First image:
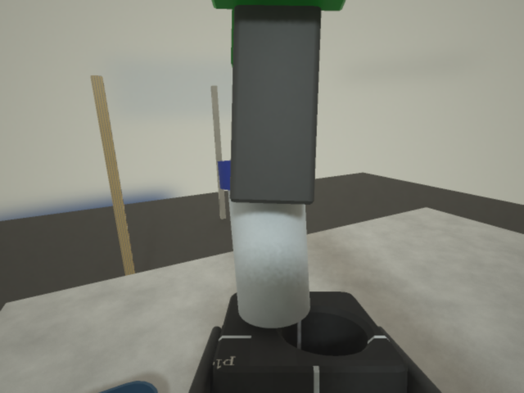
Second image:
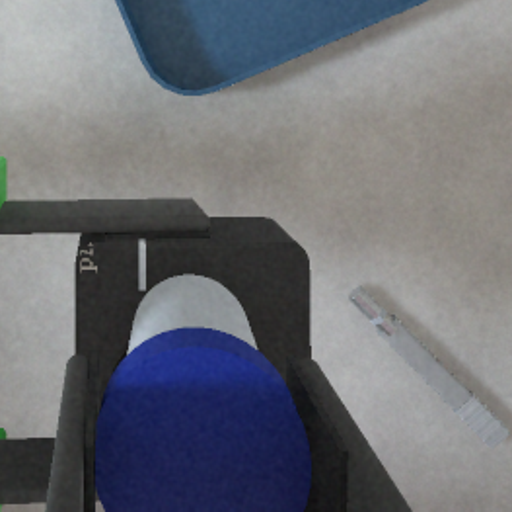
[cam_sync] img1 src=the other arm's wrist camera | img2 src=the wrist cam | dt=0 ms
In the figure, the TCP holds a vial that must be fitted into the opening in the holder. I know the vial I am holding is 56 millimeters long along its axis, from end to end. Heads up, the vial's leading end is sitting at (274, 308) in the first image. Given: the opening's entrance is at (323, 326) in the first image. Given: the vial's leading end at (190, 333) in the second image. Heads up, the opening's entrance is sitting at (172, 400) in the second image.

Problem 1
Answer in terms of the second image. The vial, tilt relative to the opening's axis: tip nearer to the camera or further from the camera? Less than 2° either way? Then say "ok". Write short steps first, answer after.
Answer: If it were straight, the vial would be seen about 23° from end-on
It's seen about 18° from end-on
Its rear end leans 23 - 18 = 5° nearer to the camera, so its tip points further from the camera
So: Further

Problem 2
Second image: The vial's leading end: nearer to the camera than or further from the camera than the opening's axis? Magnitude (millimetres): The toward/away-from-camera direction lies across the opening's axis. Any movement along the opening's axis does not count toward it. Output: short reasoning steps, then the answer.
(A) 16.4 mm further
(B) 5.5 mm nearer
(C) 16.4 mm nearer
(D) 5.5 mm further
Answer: The second image: tip at (190, 333), opening at (172, 400)
The first image: tip at (274, 308), opening at (323, 326)
Let g be the gap along the axis, d the offset away from the second image's camera, and s the offset to the right in the second image
s ≈ 7.7 mm
In the second image it looks -12.7 mm out along the axis: 0.45 g + 0.89 d - 0.04 s = -12.7
In the first image it looks 4.2 mm out along the axis: 0.89 g + 0.2 d + 0.41 s = 4.2
Solving: g = 4.9 mm, d = -16.4 mm
So: C

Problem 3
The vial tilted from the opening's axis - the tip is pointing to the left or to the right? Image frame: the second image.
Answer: Right
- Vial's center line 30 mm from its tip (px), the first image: (268, 230)
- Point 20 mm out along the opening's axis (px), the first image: (323, 271)
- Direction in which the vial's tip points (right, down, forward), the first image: [0.07, 0.99, 0.14]
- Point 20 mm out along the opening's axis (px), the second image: (180, 450)
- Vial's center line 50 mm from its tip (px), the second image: (198, 440)
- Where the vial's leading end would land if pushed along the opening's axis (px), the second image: (188, 325)
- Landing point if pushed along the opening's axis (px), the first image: (274, 320)
